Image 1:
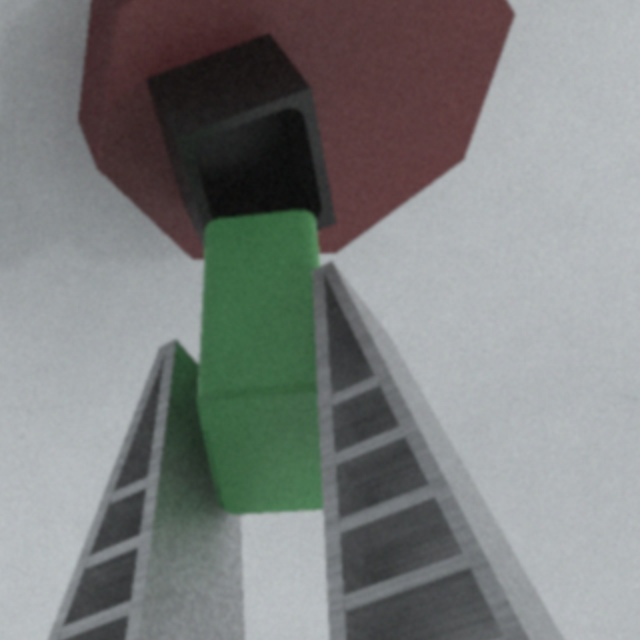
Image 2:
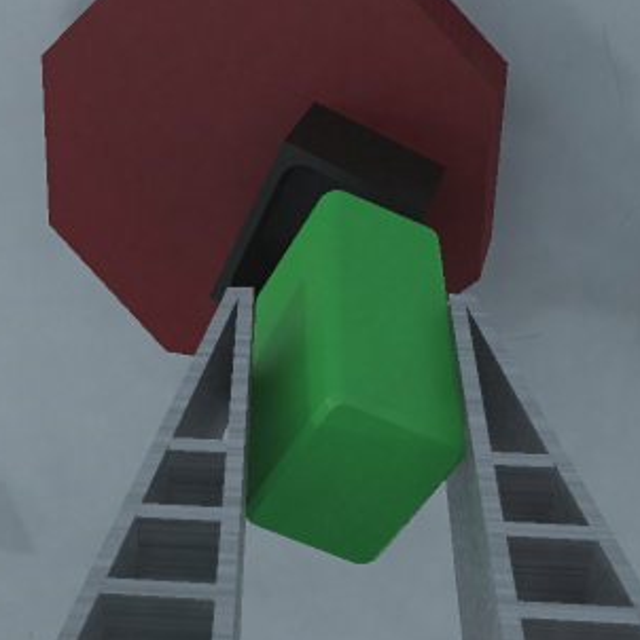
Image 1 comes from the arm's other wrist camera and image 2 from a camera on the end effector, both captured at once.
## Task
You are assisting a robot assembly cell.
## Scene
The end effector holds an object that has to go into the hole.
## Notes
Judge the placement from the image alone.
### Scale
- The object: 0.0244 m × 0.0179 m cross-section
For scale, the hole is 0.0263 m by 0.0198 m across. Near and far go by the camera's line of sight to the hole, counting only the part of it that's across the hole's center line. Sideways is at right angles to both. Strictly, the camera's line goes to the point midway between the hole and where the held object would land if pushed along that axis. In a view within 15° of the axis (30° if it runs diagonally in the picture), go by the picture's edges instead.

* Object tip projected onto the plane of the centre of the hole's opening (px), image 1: (241, 224)
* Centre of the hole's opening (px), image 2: (312, 256)
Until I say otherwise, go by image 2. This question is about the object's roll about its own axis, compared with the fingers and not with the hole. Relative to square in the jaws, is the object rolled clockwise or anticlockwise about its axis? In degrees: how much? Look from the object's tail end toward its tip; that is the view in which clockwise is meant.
26° clockwise
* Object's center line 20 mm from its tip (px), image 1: (269, 349)
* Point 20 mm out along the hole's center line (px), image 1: (301, 251)
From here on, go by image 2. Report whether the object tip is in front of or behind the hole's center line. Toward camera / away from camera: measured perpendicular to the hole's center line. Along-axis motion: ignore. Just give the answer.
In front
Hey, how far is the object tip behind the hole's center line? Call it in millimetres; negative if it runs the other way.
-7.5
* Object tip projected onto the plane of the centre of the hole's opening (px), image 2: (363, 233)
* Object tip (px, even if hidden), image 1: (266, 271)
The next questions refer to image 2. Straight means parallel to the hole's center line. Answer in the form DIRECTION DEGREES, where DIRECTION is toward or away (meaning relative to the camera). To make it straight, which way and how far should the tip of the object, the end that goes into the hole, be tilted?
away 7
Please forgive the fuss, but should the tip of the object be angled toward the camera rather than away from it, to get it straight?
No
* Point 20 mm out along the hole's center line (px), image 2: (281, 311)
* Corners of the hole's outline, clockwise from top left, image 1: (190, 143), (302, 101), (325, 219), (222, 257)
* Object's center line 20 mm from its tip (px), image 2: (347, 361)
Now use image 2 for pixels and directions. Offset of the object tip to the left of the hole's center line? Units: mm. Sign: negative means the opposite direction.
-4.9
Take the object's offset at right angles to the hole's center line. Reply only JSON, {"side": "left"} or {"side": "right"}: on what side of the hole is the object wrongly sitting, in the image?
{"side": "right"}
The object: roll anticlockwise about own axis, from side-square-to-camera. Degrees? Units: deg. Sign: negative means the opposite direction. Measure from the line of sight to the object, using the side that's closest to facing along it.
-30
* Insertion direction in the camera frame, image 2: [0.34, -0.36, 0.87]
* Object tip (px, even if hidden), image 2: (344, 268)
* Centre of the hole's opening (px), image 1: (260, 183)
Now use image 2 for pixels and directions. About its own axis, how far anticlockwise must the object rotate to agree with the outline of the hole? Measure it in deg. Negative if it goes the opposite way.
+4
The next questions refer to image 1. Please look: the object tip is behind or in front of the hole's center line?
Behind
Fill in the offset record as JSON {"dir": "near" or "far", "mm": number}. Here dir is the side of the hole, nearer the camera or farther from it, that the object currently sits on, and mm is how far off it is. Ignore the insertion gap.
{"dir": "far", "mm": 6.2}
